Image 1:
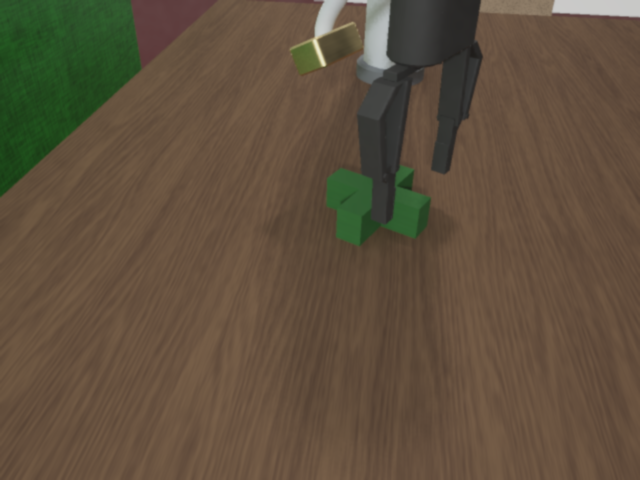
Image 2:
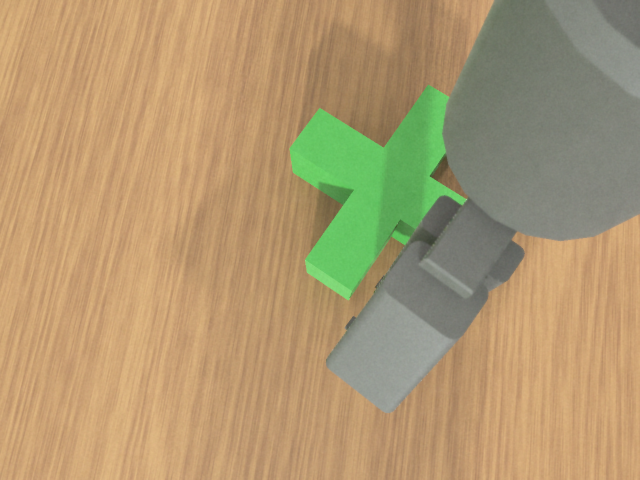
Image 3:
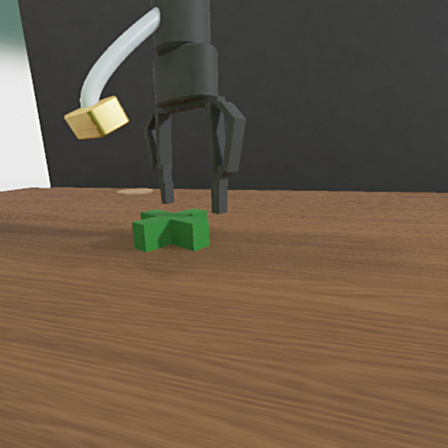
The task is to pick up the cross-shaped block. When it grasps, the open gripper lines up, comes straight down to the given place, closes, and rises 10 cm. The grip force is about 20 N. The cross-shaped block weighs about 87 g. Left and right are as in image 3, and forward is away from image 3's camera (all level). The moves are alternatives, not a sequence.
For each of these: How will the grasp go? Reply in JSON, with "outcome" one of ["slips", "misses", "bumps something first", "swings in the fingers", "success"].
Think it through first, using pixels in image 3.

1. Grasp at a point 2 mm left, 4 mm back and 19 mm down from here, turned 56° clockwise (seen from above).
Open fingertips: [177, 233] and [200, 215]
Their height above the table: 14 mm
Way in: a finger hits the cross-shaped block at [181, 220].
Answer: {"outcome": "bumps something first"}

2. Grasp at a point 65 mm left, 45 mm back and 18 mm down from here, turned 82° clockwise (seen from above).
Open fingertips: [85, 244] and [157, 224]
Their height above the table: 15 mm
Way in: a finger hits the cross-shaped block at [154, 213].
Answer: {"outcome": "bumps something first"}
